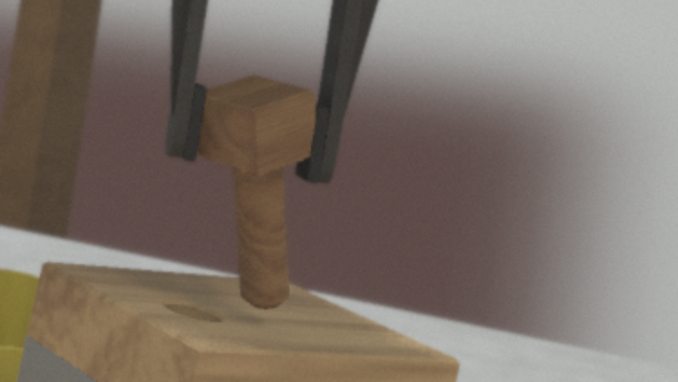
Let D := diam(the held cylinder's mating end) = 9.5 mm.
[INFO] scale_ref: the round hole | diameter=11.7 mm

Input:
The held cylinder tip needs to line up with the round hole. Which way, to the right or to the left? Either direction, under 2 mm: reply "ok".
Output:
Left

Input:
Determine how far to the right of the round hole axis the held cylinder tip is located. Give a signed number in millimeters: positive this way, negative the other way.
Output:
+13.2

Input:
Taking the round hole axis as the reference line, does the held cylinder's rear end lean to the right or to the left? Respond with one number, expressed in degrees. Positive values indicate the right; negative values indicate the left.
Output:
-13

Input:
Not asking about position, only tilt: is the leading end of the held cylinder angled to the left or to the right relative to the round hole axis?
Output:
Right

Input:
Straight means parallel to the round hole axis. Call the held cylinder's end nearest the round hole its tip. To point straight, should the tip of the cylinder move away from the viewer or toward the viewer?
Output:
toward
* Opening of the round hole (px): (193, 310)
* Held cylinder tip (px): (265, 302)
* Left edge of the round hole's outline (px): (164, 303)
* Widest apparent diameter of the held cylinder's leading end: 31 px
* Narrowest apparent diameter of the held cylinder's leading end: 14 px
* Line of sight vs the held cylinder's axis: 64°
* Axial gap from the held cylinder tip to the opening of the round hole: 4.9 mm
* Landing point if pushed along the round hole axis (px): (260, 326)
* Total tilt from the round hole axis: 20°
